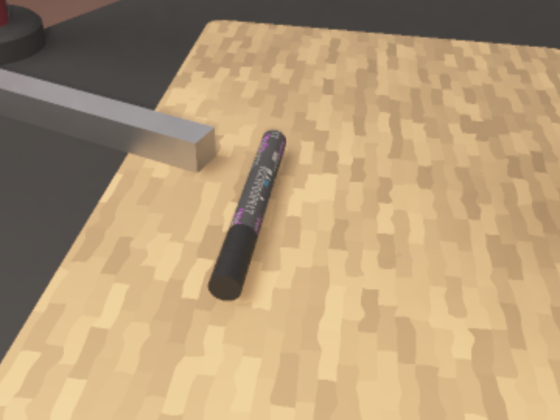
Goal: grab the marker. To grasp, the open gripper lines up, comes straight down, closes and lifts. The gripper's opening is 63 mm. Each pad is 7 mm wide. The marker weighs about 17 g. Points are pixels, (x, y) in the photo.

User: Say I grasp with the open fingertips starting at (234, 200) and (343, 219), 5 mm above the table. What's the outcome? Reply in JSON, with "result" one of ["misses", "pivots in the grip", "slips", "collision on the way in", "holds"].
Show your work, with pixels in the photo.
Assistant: Way in: clear.
The fingers overlap it by 11 mm from their tips.
Width at the pads: 16 mm
Once gripped, the pads press on it about 5° from head-on.
Weight: about 17 g
Center of mass: (253, 203), 3 mm horizontally from the middle of where it's gripped
The pads can hold that.
Answer: {"result": "holds"}
